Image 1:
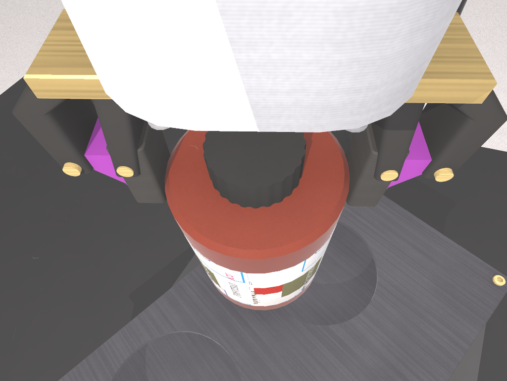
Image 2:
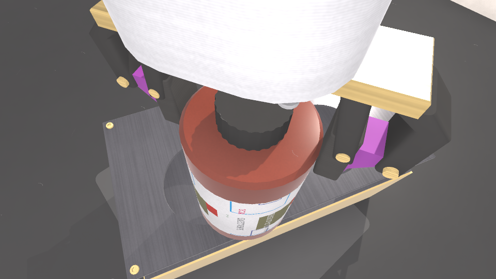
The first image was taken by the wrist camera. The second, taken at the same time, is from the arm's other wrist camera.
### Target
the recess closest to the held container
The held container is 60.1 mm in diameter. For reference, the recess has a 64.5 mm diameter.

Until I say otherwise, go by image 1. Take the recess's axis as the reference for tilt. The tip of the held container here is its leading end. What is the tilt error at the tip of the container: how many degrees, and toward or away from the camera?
7° away from the camera

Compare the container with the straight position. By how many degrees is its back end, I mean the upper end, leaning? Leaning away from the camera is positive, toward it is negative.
-7°

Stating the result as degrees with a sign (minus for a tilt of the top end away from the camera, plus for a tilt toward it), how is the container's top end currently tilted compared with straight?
+7°

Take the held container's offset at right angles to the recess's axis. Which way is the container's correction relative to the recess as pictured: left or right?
Right
